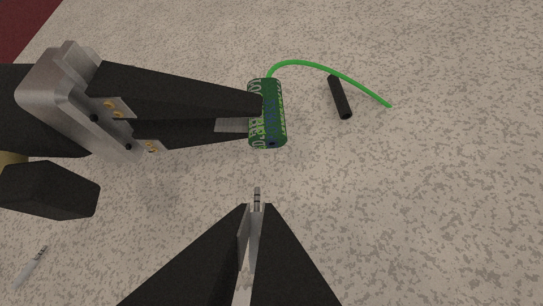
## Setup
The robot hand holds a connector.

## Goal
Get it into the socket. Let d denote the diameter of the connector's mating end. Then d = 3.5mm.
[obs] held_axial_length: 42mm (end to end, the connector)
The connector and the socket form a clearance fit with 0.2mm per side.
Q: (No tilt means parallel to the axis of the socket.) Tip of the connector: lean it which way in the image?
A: Left
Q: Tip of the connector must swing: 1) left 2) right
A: 1
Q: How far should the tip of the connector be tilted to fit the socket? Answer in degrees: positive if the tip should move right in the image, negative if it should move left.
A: -4°
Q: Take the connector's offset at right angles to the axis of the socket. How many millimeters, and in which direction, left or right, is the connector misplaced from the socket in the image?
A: 10.0 mm, left
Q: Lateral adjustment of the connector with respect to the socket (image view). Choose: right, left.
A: Right
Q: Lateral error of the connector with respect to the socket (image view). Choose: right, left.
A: Left
